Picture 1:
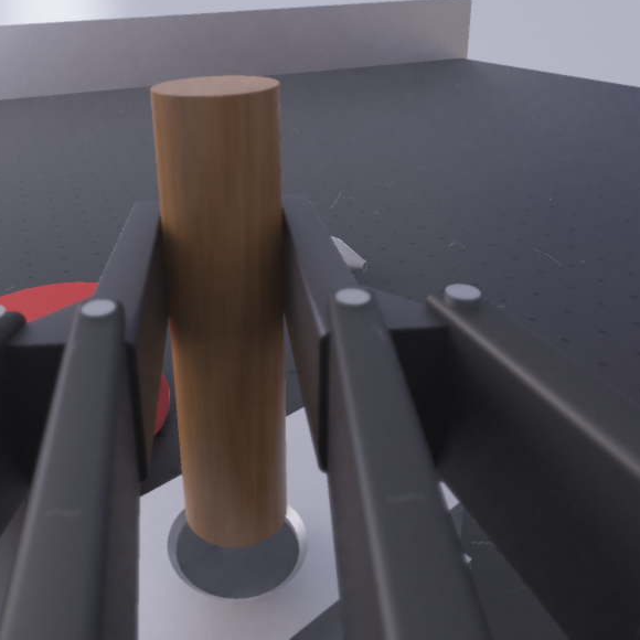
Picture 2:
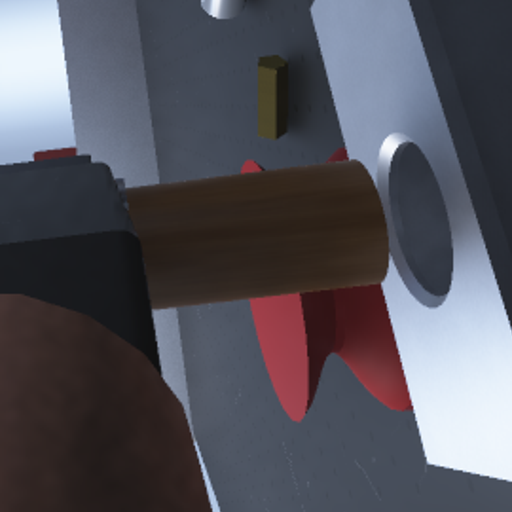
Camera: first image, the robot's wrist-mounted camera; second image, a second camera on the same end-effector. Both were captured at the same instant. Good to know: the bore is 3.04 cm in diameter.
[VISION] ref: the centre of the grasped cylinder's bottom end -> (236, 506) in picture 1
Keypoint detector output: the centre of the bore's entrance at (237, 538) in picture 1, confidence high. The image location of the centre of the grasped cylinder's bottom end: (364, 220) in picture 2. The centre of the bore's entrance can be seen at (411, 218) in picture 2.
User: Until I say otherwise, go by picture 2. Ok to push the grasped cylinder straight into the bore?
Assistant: Yes. It's lined up and straight, so slide it straight in.
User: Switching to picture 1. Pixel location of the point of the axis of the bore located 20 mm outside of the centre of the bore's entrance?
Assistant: (234, 473)
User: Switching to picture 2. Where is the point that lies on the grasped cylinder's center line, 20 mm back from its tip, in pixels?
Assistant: (264, 232)
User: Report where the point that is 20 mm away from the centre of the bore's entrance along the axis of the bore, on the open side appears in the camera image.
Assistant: (310, 231)
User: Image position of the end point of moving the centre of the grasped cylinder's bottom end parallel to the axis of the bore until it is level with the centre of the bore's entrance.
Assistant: (408, 215)
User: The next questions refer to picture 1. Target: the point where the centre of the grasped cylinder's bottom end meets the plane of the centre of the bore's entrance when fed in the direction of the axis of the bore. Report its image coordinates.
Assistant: (237, 534)
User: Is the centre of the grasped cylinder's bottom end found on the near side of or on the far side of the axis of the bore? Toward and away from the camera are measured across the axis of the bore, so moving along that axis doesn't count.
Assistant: Far side
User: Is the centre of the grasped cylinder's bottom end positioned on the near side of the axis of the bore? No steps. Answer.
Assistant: No
